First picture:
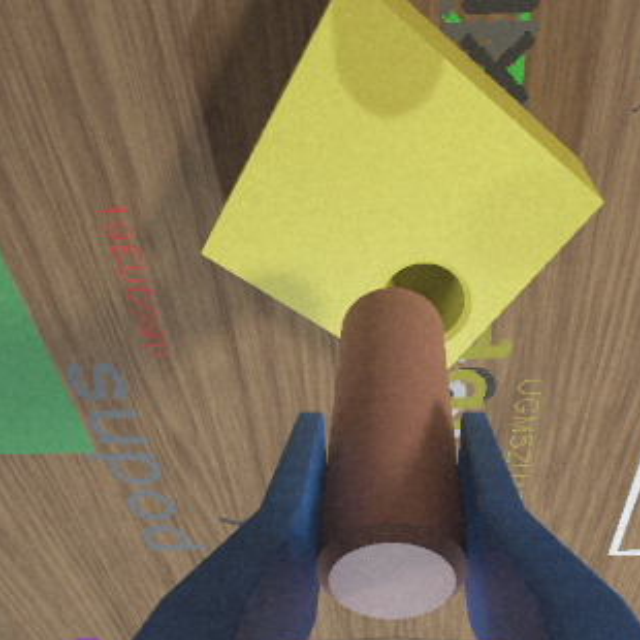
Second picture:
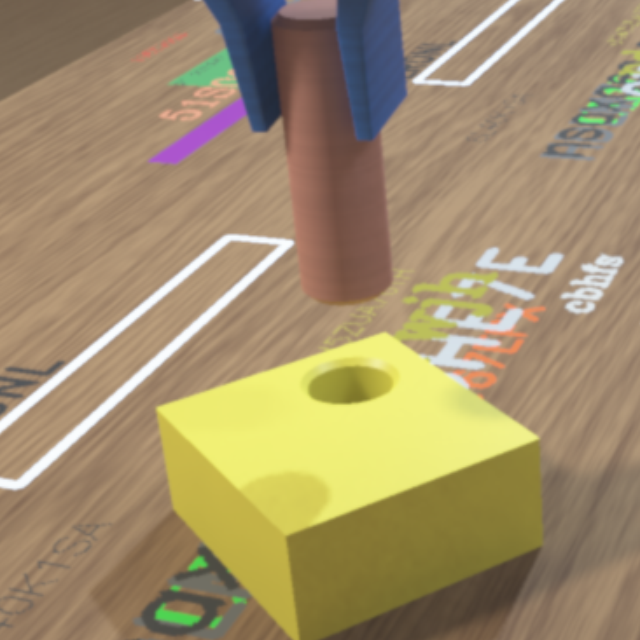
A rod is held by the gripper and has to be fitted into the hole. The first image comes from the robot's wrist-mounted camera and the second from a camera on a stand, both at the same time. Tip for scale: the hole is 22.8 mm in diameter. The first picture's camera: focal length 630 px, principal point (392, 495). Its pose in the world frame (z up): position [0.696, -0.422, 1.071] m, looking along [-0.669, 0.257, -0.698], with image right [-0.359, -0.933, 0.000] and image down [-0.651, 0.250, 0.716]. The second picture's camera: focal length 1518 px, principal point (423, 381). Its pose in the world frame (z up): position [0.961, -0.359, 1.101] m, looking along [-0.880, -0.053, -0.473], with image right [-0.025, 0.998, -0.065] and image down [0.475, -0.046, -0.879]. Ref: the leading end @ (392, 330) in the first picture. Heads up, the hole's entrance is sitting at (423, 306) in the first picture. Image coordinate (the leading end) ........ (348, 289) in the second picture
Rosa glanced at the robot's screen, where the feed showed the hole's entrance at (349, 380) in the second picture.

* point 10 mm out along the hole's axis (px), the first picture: (424, 325)
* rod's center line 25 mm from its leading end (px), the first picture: (392, 399)
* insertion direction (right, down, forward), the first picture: [0.00, -0.72, 0.70]
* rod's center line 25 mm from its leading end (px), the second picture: (338, 193)
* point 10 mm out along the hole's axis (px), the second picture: (346, 346)
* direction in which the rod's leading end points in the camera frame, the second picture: [0.07, 0.88, 0.47]
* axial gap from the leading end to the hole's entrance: 33 mm
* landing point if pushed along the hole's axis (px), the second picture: (359, 406)
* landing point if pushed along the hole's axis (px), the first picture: (392, 262)
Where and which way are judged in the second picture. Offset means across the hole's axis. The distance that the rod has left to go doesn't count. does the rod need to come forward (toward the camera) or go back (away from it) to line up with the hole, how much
back, 15 mm
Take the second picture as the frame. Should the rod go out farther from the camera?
Yes
